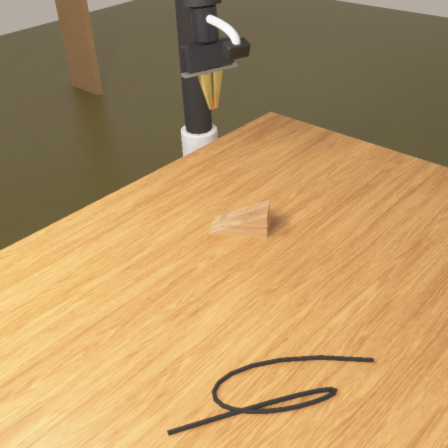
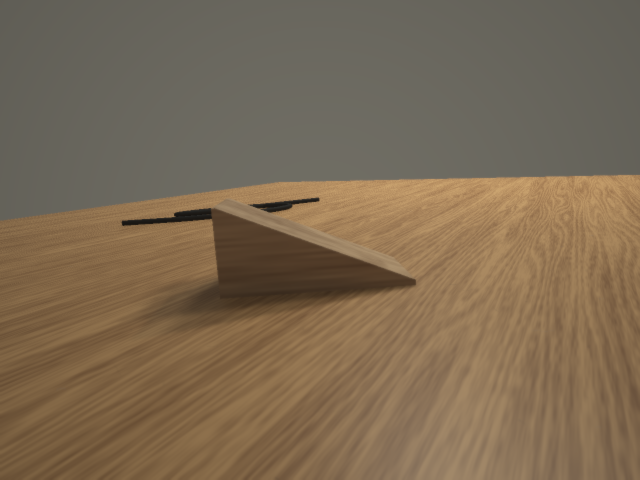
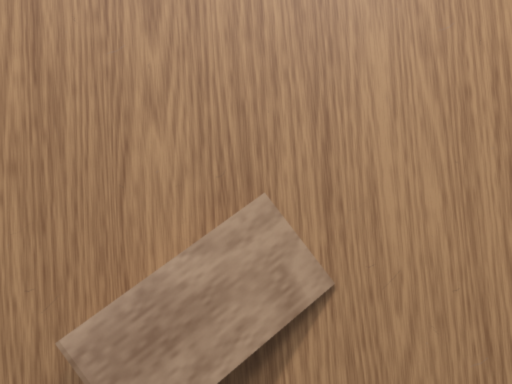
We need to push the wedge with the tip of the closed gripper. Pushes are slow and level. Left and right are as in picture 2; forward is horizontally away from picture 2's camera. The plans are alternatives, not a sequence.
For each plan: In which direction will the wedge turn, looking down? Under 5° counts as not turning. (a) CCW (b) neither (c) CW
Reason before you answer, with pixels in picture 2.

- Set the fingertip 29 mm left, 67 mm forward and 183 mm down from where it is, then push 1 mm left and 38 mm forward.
Center of mass: (288, 253)
Path: (394, 292) to (381, 272)
Looking along the push, its line passes 54 mm right of the center of mass.
Pushing on the right turns it counterclockwise.
Answer: a

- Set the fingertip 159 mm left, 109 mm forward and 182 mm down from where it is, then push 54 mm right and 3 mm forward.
Center of mass: (288, 253)
Path: (165, 281) to (256, 274)
The line of the push goes through the center of mass.
That leaves almost no lever to turn it.
Answer: b

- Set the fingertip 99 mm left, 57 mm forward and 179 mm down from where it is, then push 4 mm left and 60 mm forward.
Center of mass: (288, 253)
Path: (251, 298) to (260, 266)
Looking along the push, its line passes 18 mm left of the center of mass.
Pushing on the left turns it clockwise.
Answer: c
